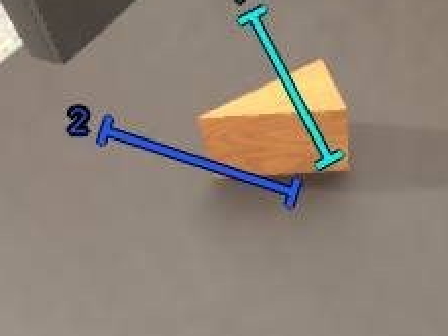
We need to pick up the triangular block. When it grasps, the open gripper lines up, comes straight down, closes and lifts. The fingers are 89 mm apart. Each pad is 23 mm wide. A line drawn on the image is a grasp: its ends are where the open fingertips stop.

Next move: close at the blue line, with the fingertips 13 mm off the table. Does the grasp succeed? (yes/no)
no
